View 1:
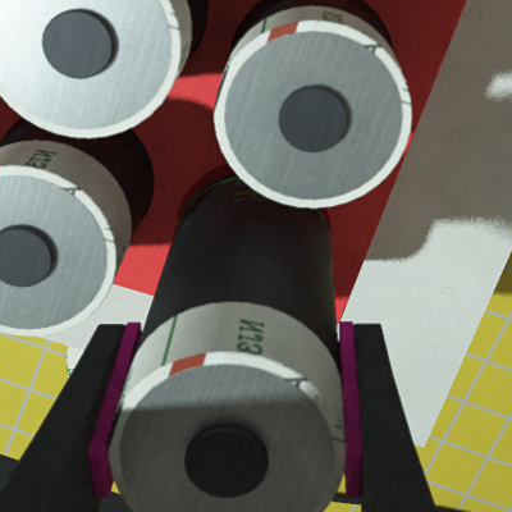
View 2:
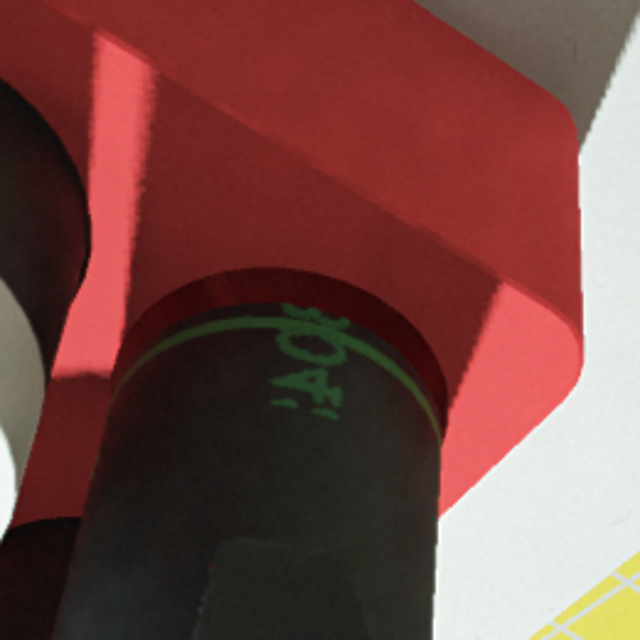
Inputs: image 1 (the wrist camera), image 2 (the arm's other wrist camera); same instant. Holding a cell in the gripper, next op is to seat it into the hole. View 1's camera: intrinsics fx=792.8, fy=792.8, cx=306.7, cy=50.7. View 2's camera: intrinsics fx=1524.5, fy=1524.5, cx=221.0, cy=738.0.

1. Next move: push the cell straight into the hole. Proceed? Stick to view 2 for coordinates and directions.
Yes. It's lined up and straight, so push it straight in.

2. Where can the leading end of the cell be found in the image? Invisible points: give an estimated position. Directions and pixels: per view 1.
[253, 242]

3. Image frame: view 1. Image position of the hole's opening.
[252, 232]

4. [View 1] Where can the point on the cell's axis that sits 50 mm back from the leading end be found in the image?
[233, 403]

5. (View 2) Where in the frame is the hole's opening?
[278, 410]

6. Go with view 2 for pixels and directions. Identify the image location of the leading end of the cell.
[274, 438]

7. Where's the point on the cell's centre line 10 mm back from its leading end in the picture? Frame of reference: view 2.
[263, 510]

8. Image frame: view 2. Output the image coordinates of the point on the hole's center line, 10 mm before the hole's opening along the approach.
[267, 480]

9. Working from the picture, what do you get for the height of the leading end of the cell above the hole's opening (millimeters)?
4.5 mm

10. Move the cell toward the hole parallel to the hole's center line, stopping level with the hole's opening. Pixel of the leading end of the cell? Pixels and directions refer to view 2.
[278, 408]

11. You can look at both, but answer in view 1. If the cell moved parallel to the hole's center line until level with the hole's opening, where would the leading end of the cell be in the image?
[254, 232]
